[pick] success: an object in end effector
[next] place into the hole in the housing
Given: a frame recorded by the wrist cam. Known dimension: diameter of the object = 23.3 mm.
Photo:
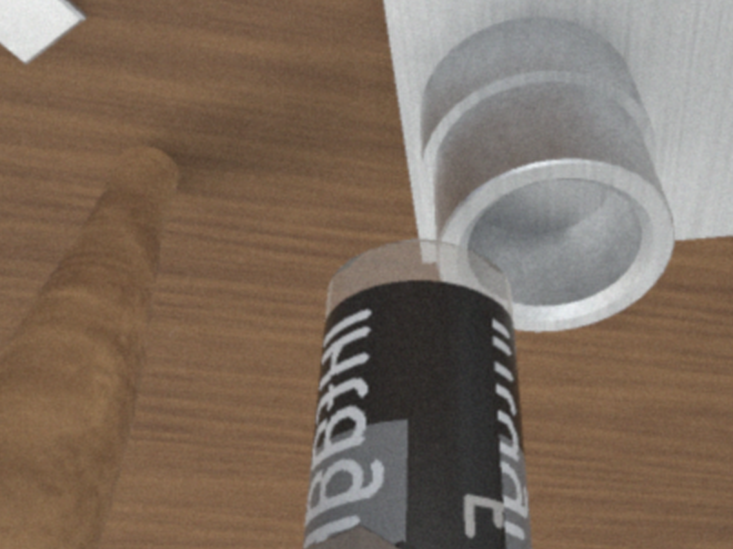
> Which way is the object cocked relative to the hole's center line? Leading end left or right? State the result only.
Right
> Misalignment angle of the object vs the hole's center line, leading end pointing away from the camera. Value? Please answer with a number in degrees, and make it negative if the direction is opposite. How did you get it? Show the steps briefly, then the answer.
If it were straight, the object would be seen about 47° from end-on
It's seen about 55° from end-on
Its back end leans 55 - 47 = 8° away from the camera, so its leading end points toward the camera
So: -8
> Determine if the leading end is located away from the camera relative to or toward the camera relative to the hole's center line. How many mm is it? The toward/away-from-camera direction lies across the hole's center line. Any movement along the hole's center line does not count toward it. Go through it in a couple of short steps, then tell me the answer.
Leading end at (420,285), hole at (556,255)
Gap along the axis ≈ 16.8 mm
Pushed straight in, it lands at (418,201)
Its miss has a component of 70.4 px toward the camera
Scale that way ≈ 4.86 px/mm
Offset = 70.4 / 4.86 = 14.5 mm
So: Toward, 14.5 mm
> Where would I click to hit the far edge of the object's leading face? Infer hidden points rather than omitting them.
(430,325)
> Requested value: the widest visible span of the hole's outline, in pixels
177 px
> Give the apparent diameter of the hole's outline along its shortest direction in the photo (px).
124 px
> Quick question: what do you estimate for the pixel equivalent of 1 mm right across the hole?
6.4
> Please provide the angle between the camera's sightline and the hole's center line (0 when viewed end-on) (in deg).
46 degrees
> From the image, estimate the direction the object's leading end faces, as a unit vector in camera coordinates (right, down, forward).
[-0.03, -0.77, 0.63]
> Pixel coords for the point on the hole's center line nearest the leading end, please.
(573,339)
